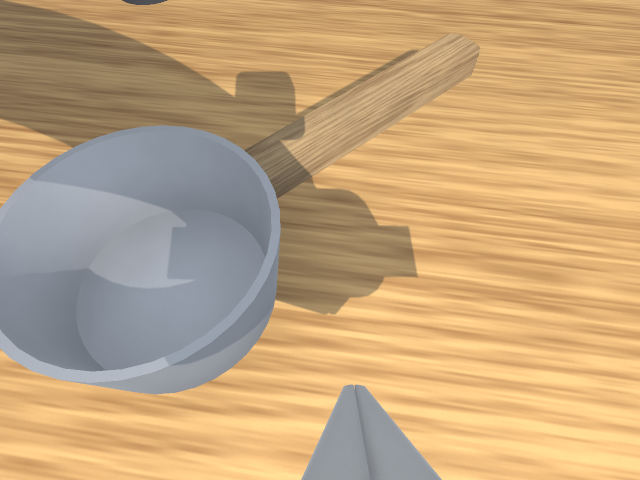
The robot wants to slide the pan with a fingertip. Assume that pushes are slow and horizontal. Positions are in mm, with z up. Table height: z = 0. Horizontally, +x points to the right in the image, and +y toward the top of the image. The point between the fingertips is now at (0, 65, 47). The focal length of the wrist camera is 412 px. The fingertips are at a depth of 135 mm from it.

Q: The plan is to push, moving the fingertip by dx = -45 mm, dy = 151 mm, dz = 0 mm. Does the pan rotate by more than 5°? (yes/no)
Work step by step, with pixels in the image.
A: The push goes from (354, 390) to (254, 85).
In the image, it goes mostly up.
The center of mass is at (185, 253). Projected to the push's height, it's at (168, 224).
The push's line passes right of the center of mass.
Pushing up, right of the center of mass, turns it counterclockwise.
Answer: yes

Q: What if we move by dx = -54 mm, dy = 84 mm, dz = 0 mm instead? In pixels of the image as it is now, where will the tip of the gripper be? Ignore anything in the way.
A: (220, 188)

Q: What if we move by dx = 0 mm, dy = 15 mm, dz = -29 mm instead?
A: (347, 367)

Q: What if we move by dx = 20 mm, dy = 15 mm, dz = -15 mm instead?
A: (402, 357)
